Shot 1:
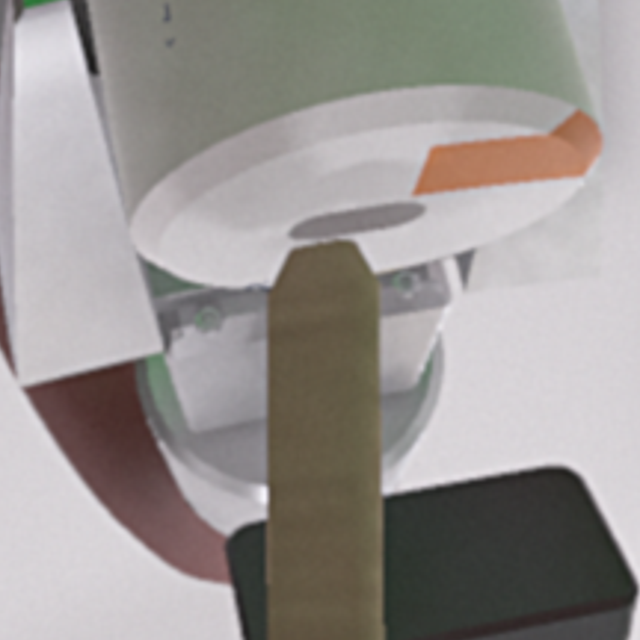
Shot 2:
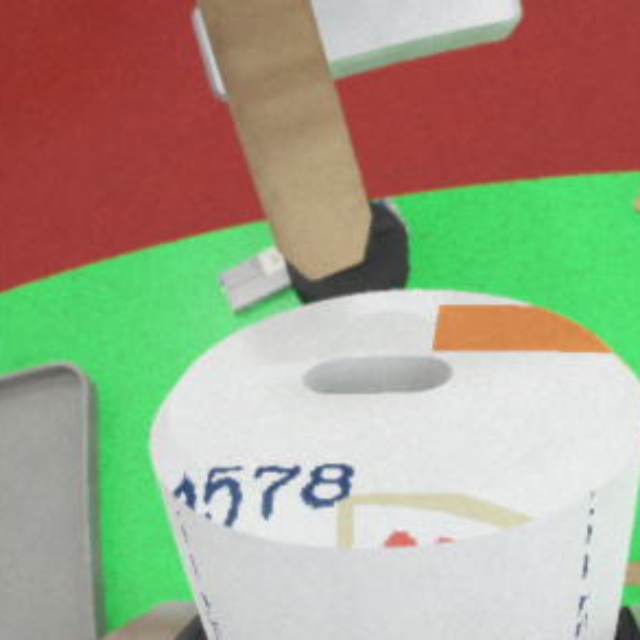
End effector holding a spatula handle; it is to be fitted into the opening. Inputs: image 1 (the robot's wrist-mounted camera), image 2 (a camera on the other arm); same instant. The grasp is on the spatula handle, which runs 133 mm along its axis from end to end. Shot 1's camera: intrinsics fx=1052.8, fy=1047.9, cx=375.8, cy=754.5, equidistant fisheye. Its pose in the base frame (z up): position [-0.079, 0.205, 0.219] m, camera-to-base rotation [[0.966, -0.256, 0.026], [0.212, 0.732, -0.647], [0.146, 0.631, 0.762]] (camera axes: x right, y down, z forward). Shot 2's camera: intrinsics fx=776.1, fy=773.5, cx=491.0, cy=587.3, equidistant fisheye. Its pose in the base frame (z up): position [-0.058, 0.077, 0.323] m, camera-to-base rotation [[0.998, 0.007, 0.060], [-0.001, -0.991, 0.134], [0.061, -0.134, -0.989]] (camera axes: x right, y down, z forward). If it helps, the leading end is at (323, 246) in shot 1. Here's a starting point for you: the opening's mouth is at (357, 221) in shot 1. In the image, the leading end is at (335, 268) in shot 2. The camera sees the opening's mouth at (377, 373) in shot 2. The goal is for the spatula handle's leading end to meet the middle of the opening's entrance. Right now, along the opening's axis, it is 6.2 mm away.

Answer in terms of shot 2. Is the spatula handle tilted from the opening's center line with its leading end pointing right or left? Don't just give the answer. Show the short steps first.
Leading end at (335, 268)
20 mm back along its center line: (279, 86)
If it were straight, that would be at (321, 78)
The difference has a component of 42.7 px left
At about 10.62 px/mm, that's 42.7 / 10.62 = 4.0 mm
Its back end leans asin(4.0 / 20) = 12° that way, so its leading end points right
Answer: right

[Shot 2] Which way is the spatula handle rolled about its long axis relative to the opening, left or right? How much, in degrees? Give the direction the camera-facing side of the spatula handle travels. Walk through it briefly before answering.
Across its leading end, its midline runs from (309, 279) to (362, 257)
Matched to the opening, that would run from (307, 275) to (364, 261)
So it's rolled about 32° right
Answer: right, 32 degrees

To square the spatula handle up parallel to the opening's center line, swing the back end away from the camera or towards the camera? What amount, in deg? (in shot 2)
towards, 2 degrees

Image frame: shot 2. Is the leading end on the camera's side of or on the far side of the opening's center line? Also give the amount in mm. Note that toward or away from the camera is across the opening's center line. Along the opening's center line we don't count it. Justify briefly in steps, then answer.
Shot 2: leading end at (335, 268), opening at (377, 373)
Shot 1: leading end at (323, 246), opening at (357, 221)
Let g be the gap along the axis, d the offset away from shot 2's camera, and s the offset to the right in shot 2
s ≈ -3.1 mm
In shot 2 it looks 11.5 mm out along the axis: 0.9 g + 0.44 d + 0.01 s = 11.5
In shot 1 it looks 1.5 mm out along the axis: 0.95 g - 0.33 d - 0.01 s = 1.5
Solving: g = 6.2 mm, d = 13.5 mm
Answer: far side, 13.5 mm
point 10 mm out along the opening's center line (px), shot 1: (378, 313)
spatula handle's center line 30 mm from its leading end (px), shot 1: (324, 590)
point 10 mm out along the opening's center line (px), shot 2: (369, 272)
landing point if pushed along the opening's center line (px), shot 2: (340, 322)
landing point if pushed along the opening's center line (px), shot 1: (308, 183)

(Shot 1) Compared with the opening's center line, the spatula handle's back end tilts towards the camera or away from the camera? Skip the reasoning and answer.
towards

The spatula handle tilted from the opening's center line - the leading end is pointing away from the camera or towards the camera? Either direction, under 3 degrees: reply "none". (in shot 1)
none
